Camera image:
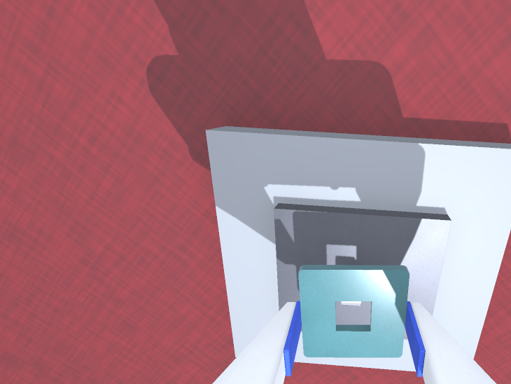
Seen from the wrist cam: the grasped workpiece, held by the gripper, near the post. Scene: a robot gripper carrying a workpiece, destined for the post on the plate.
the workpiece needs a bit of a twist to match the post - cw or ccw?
cw

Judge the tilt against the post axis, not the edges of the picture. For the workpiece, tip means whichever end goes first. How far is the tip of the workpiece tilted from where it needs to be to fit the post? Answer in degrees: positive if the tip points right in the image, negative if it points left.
-3°

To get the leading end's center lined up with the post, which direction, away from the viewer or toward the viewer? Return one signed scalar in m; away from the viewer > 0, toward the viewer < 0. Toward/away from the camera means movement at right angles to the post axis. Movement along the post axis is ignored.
-0.001

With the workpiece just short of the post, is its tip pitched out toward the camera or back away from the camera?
Back away from the camera

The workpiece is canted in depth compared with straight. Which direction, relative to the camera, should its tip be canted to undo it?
Toward the camera

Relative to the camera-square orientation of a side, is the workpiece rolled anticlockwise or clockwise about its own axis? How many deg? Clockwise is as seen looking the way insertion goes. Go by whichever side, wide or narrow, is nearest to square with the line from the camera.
clockwise, 1°
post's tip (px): (351, 297)
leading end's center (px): (353, 310)
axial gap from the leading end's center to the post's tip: 0.010 m
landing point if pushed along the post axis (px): (354, 298)
